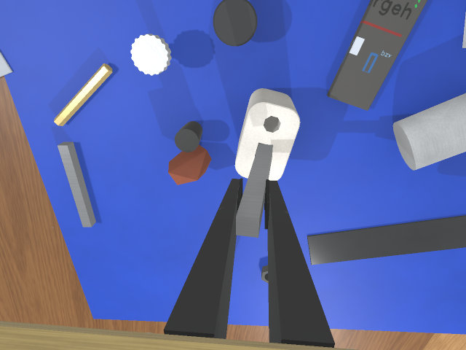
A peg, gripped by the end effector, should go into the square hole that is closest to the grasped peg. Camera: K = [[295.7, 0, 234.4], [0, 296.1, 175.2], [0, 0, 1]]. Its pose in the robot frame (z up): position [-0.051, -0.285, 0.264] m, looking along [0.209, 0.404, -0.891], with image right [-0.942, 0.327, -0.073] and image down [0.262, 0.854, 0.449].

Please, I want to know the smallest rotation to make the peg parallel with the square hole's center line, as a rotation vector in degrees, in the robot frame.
[-3, -5, 0]
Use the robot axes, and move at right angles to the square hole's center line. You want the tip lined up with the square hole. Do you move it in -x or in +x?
+x
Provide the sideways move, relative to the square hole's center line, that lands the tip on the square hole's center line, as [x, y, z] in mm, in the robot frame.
[2.0, 3.4, 0.0]
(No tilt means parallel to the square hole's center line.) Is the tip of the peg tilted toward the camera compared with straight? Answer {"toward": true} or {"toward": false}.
{"toward": false}
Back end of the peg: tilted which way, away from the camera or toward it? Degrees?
Toward the camera, 2°
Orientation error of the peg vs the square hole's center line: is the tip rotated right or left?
right
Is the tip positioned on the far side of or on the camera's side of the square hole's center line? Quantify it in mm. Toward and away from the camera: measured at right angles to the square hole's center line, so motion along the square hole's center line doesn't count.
camera's side, 3.8 mm
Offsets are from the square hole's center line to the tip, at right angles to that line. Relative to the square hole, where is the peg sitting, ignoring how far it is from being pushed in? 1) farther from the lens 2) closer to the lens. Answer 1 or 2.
2
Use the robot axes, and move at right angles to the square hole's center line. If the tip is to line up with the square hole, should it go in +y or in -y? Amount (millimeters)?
+y, 3.4 mm
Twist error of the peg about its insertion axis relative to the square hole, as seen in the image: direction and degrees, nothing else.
counterclockwise 13°
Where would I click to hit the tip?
[265, 151]
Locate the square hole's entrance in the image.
[263, 151]
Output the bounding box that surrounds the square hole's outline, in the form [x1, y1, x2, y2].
[254, 142, 273, 159]
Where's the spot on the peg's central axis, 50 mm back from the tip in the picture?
[256, 187]
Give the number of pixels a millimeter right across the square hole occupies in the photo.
1.5
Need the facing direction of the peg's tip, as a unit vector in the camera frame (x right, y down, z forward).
[0.17, -0.42, 0.89]
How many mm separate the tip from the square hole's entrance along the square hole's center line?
9.2 mm
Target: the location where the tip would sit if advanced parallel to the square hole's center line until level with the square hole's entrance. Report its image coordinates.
[265, 145]
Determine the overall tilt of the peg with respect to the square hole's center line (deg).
6°
